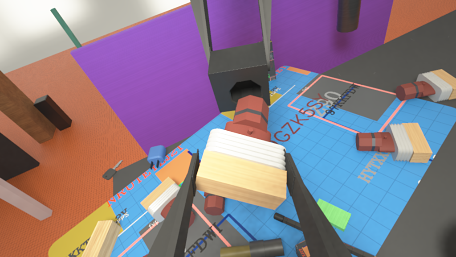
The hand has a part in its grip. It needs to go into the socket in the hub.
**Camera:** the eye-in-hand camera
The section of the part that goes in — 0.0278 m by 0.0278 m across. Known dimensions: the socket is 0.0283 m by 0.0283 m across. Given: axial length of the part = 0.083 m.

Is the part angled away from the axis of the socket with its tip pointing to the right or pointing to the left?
Right
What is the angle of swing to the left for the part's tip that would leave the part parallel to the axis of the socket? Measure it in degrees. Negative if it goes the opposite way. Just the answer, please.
10
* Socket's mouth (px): (246, 94)
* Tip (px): (252, 107)
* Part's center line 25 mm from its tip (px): (248, 128)
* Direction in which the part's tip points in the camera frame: [0.18, -0.75, 0.63]
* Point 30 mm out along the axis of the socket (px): (247, 116)
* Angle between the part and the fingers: 23°
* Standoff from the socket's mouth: 16 mm
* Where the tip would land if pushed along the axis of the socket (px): (251, 95)
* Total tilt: 10°
